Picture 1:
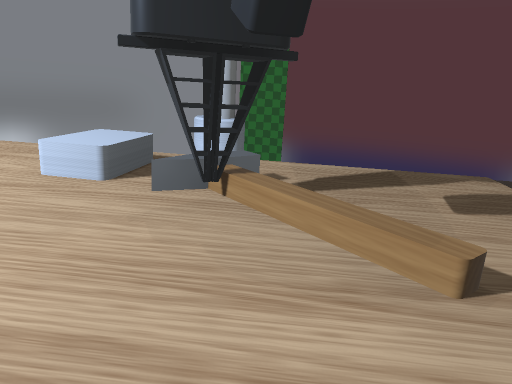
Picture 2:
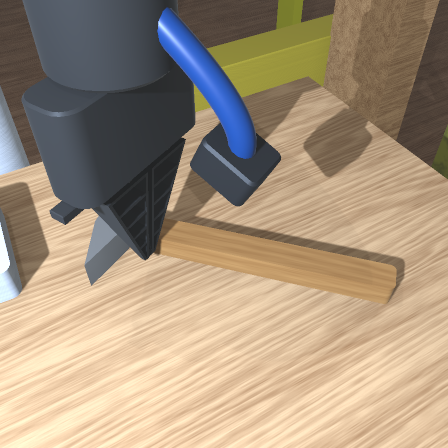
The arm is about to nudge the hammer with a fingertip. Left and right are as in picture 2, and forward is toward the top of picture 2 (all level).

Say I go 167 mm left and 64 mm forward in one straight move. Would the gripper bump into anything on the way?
Yes.
